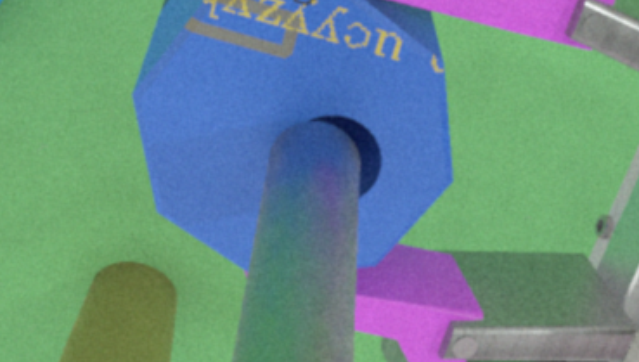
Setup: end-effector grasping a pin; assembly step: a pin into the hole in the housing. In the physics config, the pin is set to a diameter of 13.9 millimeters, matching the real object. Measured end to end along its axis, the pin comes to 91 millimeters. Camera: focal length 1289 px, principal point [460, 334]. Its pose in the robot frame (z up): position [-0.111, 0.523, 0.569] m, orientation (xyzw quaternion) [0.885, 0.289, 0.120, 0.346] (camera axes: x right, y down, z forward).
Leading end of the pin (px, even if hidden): [315, 158]
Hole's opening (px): [333, 160]
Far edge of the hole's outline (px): [333, 205]
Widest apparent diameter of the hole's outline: 98 px
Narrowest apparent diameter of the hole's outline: 90 px
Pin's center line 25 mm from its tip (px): [307, 231]
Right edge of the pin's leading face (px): [347, 159]
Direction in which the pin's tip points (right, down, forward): [-0.05, -0.52, 0.85]
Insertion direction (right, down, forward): [-0.10, -0.51, 0.85]
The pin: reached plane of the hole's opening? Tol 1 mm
Yes
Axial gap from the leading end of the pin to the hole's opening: 0.4 mm
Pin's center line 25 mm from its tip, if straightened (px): [314, 230]
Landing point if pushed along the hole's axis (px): [315, 157]
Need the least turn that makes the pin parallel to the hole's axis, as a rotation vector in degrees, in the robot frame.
[-2, 2, 0]
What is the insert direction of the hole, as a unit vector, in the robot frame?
[0.05, -0.21, -0.98]
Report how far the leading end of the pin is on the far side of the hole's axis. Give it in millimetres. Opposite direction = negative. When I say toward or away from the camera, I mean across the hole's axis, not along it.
-0.5
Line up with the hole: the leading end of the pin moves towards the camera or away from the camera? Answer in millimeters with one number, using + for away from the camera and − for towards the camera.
0.5
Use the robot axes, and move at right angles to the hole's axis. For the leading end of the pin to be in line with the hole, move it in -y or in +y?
+y
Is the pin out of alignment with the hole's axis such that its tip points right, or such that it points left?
Right
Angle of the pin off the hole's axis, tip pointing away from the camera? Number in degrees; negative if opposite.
0
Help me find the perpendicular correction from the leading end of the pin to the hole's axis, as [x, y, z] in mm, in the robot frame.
[2.6, 1.1, -0.1]
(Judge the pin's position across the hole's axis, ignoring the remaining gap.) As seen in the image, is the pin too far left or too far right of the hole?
Too far left
